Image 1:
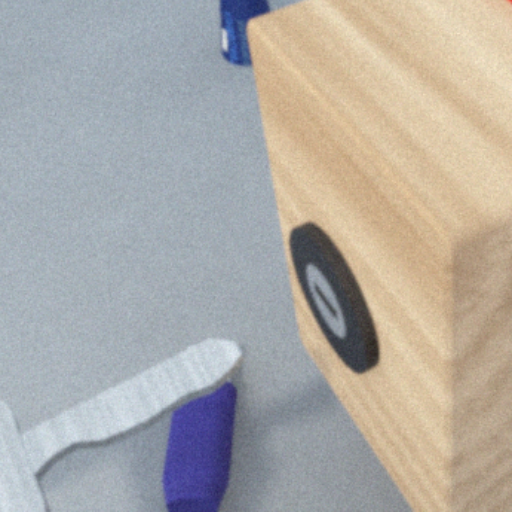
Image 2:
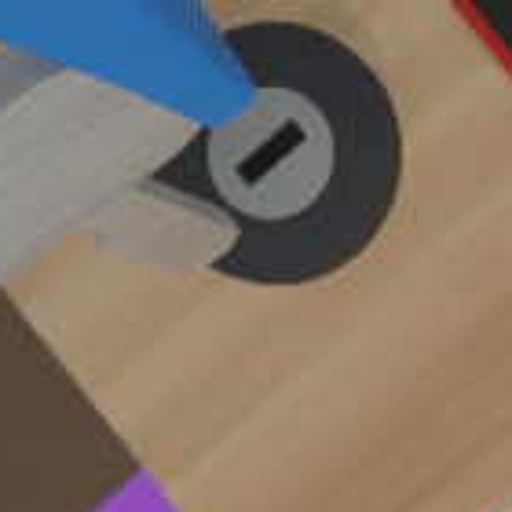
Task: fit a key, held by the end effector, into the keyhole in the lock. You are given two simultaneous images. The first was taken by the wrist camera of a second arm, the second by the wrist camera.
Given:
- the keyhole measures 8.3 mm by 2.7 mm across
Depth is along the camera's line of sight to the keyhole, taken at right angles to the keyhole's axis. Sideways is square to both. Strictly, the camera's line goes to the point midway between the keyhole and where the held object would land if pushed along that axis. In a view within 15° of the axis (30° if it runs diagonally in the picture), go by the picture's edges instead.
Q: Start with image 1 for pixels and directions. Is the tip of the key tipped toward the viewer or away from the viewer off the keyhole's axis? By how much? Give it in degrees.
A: 1 degree toward

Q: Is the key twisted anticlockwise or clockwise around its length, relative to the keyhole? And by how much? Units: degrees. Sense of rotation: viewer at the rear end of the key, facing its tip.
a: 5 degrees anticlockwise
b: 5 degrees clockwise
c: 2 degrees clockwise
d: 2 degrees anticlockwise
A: b

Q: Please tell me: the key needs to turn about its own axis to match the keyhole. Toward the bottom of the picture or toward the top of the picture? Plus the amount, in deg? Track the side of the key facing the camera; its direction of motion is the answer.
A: 5 degrees up
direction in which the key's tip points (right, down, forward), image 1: [0.85, -0.40, 0.34]
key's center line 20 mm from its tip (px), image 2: [137, 221]

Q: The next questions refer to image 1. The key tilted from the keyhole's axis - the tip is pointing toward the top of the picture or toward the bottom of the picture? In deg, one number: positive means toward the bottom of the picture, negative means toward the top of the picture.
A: -1
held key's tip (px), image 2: [211, 248]
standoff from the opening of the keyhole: 18.6 mm
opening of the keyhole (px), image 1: [325, 300]

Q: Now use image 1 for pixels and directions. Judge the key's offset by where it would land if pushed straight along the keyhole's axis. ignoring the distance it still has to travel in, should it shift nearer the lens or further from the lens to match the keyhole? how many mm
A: further from the lens, 11.7 mm

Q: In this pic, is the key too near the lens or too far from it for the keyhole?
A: Too near
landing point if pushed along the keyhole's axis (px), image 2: [264, 264]
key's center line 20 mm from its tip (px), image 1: [116, 415]
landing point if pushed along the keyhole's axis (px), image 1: [344, 299]
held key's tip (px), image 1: [239, 351]
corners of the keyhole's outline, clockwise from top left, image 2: [233, 168], [291, 117], [307, 137], [249, 188]
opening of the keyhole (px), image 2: [270, 153]
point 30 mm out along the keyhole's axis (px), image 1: [163, 381]
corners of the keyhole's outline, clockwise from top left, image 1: [313, 280], [336, 311], [338, 322], [315, 290]
